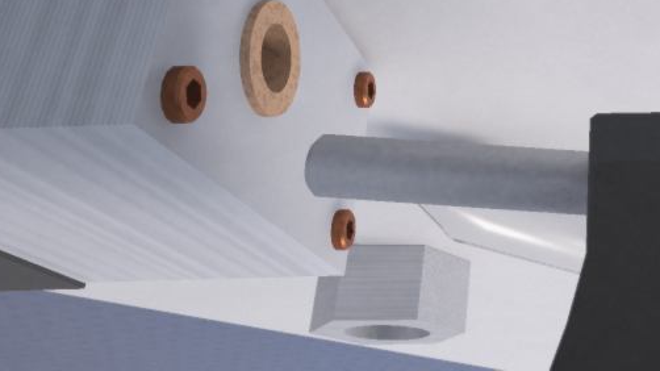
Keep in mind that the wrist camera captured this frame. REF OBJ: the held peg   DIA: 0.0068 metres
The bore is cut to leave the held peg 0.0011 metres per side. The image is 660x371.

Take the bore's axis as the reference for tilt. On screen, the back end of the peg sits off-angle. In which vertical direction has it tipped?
Down

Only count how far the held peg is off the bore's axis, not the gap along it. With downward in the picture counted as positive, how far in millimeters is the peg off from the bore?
+13 mm

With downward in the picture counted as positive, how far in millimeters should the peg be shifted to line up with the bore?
-13 mm

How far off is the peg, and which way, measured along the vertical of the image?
13 mm toward the bottom

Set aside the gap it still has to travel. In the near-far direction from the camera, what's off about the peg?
It's too near the camera.
